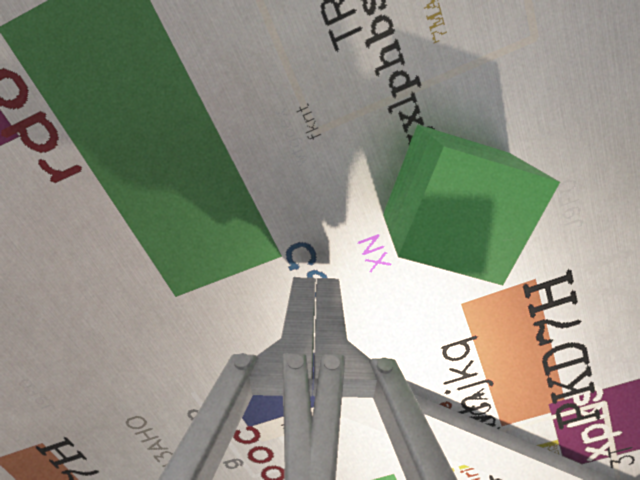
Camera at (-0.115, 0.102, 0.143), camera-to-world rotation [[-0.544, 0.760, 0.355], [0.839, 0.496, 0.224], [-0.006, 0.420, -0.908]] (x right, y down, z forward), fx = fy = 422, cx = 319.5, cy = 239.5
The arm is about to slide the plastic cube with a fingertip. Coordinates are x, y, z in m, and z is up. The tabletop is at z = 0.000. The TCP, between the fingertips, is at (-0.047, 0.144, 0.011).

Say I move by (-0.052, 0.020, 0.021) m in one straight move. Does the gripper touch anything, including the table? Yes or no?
Yes

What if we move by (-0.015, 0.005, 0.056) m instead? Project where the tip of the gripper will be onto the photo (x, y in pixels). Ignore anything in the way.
(365, 377)
